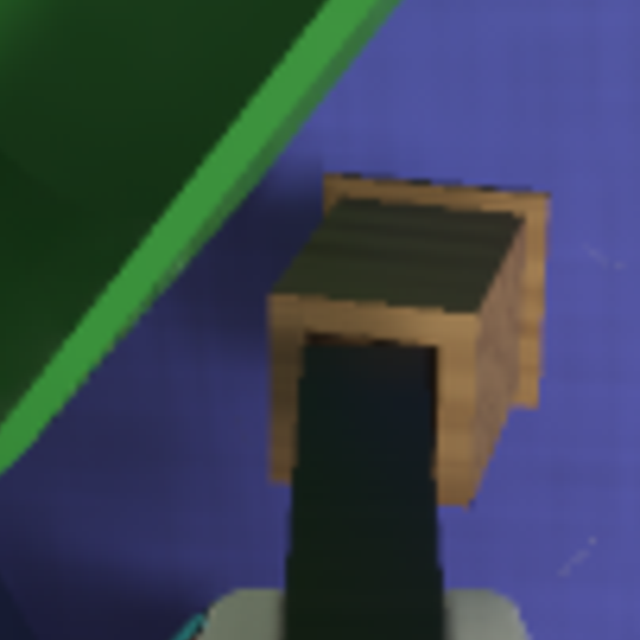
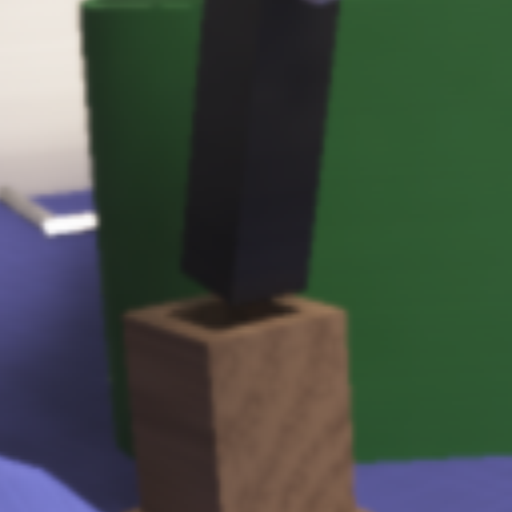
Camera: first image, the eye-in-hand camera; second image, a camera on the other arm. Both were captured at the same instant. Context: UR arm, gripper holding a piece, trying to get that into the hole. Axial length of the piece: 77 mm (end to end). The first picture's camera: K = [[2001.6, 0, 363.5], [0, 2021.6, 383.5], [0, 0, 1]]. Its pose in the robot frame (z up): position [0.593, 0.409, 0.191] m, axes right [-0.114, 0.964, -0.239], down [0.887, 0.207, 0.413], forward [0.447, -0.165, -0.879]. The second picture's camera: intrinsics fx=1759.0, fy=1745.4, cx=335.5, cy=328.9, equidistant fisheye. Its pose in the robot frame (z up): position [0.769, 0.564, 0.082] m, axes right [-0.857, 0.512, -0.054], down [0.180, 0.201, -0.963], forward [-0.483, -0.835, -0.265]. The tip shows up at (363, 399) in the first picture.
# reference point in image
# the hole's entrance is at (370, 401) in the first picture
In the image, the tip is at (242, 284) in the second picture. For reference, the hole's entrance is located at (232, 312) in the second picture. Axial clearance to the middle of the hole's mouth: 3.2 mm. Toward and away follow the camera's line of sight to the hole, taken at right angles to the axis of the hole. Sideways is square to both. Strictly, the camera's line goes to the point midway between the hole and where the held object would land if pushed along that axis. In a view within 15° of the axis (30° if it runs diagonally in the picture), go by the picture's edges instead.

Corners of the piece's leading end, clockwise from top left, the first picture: (308, 348), (419, 348), (418, 449), (309, 449)
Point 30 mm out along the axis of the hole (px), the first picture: (281, 561)
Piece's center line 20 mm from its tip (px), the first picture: (363, 501)
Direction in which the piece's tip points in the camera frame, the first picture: [0.00, -0.41, 0.91]
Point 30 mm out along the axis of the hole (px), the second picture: (215, 67)
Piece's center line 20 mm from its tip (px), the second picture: (258, 129)
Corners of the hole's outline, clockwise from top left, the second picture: (161, 313), (245, 293), (304, 310), (217, 331)
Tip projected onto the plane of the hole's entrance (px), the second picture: (244, 309)
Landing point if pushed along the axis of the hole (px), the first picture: (372, 384)

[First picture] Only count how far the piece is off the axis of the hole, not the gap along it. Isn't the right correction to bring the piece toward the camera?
No

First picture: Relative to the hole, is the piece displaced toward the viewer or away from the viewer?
Toward the viewer

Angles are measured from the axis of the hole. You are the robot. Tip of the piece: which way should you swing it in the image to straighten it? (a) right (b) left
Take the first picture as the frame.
a

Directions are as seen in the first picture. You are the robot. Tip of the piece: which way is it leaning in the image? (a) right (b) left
b

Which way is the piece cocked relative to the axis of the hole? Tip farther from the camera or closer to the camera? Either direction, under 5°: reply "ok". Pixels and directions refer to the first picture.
Farther

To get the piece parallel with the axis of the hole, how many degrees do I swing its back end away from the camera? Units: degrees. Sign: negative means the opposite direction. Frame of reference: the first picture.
7

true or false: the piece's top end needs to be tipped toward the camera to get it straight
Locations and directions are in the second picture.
false

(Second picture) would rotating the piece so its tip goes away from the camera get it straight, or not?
no

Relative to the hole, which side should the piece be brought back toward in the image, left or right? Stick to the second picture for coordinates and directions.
Left
